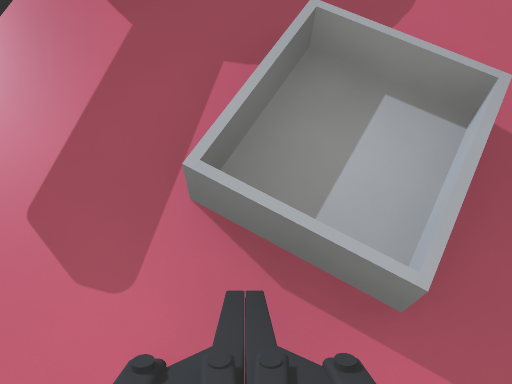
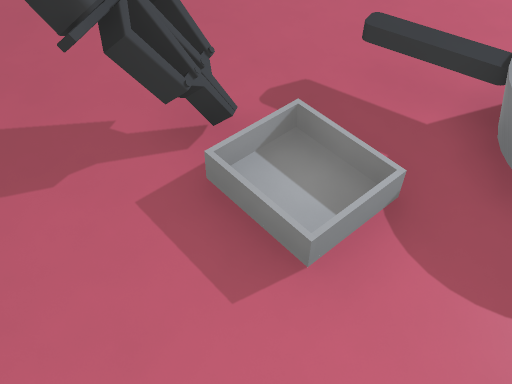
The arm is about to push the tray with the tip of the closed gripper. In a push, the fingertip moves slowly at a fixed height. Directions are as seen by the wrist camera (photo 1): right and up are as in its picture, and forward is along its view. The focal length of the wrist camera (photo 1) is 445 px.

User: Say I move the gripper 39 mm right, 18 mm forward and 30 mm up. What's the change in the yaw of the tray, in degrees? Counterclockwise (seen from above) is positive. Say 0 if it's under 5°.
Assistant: 15
